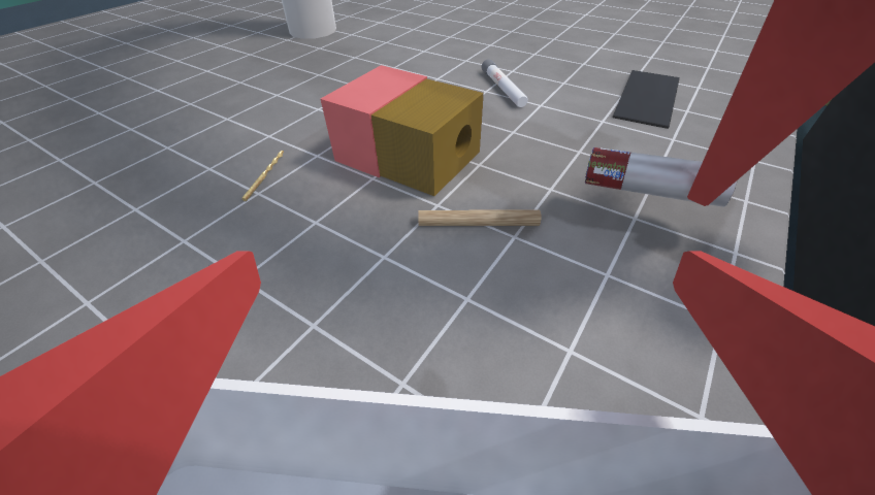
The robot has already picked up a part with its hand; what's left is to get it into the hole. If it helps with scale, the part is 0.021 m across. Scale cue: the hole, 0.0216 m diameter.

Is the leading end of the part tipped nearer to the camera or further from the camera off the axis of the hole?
Nearer

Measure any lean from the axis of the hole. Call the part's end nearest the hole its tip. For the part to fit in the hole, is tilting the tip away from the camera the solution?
Yes

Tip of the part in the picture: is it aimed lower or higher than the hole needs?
lower
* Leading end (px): [589, 165]
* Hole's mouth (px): [463, 141]
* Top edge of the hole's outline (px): [468, 124]
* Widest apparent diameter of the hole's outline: 34 px
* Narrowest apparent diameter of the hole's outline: 13 px
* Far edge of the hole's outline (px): [470, 142]
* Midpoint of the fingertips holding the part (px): [702, 191]
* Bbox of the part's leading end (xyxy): [584, 147, 593, 183]
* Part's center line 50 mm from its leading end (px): [686, 180]
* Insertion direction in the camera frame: [-0.84, -0.37, 0.38]
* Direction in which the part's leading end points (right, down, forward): [-0.89, -0.24, 0.38]
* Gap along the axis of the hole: 80.6 mm
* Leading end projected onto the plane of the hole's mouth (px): [467, 130]
